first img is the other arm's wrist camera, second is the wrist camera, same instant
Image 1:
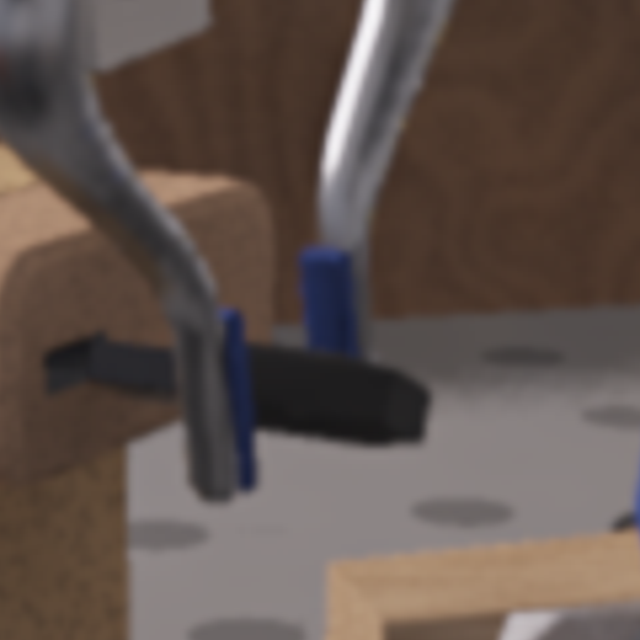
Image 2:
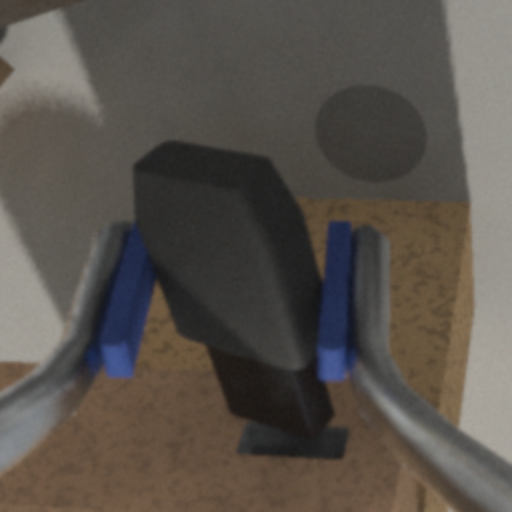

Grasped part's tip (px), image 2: (282, 415)
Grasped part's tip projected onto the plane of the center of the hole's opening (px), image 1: (79, 364)
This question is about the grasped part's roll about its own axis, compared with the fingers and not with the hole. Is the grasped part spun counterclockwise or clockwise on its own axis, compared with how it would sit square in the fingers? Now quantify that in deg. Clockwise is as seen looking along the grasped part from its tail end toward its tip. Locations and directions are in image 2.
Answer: Clockwise, 31 degrees
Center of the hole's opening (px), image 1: (75, 363)
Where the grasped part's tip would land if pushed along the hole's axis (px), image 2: (286, 437)
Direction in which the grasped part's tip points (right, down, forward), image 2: [0.17, 0.79, 0.59]
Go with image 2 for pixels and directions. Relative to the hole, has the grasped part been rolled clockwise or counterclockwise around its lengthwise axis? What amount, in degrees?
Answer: Clockwise, 23 degrees
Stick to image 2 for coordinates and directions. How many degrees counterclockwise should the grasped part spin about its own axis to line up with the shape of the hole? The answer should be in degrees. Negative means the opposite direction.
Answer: 23
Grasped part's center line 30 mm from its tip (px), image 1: (379, 404)
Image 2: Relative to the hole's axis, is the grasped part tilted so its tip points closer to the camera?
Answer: Yes
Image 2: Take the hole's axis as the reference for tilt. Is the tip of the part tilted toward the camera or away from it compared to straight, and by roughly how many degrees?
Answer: Toward the camera, 4°
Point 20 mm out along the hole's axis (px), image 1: (243, 385)
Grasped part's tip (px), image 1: (109, 368)
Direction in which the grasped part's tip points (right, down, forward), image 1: [-0.91, -0.14, 0.38]
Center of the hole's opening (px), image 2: (293, 440)
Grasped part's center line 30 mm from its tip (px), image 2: (209, 191)
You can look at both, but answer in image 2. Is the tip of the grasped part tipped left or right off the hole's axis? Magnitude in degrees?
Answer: Right, 5 degrees
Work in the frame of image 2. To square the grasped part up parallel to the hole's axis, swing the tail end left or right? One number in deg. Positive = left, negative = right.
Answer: -5
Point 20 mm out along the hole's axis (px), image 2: (267, 307)
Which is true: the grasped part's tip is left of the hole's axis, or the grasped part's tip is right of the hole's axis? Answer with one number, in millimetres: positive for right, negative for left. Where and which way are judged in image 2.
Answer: -1
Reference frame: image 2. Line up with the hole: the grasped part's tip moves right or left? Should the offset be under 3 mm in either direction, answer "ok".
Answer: ok
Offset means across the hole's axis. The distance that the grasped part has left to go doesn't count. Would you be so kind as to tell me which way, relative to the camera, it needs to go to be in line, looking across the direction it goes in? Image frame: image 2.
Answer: Toward the camera
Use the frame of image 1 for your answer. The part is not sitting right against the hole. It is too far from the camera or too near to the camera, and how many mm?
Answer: Too far from the camera, by 1 mm.
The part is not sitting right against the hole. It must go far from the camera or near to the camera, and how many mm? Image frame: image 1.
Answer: Near to the camera, by 1 mm.
